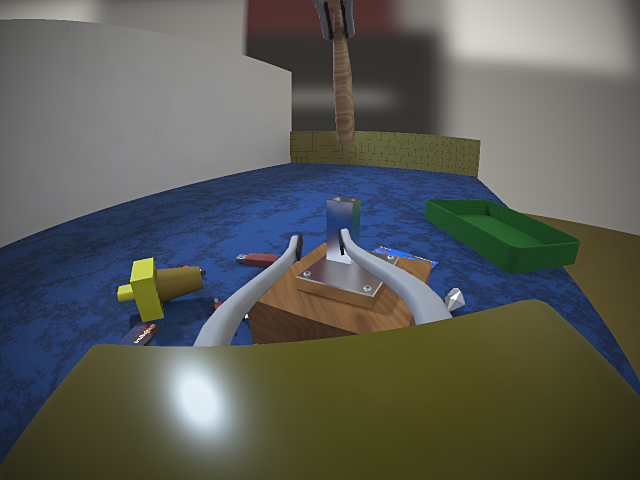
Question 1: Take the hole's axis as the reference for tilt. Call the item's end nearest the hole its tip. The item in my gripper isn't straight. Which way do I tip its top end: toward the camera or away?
Toward the camera.

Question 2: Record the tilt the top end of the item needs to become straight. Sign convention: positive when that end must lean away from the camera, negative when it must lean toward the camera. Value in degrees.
-3°

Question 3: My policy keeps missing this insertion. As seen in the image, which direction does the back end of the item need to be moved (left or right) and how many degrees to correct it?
Right, 3 degrees
